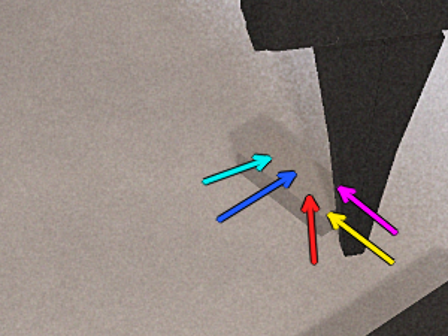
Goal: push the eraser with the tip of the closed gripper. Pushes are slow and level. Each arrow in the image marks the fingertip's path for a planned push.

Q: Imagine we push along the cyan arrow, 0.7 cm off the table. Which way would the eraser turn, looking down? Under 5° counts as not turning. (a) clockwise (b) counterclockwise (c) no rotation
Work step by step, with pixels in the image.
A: The push goes from (205, 181) to (268, 158).
In the image, it goes mostly right.
The center of mass is at (296, 181).
The push's line passes above the center of mass.
Pushing right, above the center of mass, turns it clockwise.
Answer: a
